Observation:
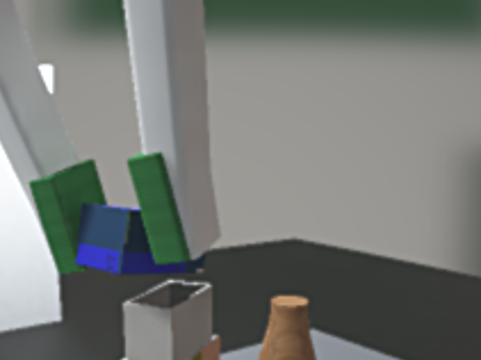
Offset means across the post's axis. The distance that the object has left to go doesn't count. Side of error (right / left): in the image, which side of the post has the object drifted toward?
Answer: Left
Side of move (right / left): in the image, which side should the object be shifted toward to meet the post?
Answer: Right
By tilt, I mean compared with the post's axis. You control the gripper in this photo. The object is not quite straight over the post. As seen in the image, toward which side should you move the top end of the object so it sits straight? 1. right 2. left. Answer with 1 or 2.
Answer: 2
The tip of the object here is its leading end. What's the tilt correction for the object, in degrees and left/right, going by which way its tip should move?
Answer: 8° right
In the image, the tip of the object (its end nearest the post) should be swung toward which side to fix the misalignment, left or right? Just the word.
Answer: right
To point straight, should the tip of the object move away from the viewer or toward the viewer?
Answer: away
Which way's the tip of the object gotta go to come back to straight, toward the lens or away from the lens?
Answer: Away
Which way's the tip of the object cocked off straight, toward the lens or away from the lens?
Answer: Toward
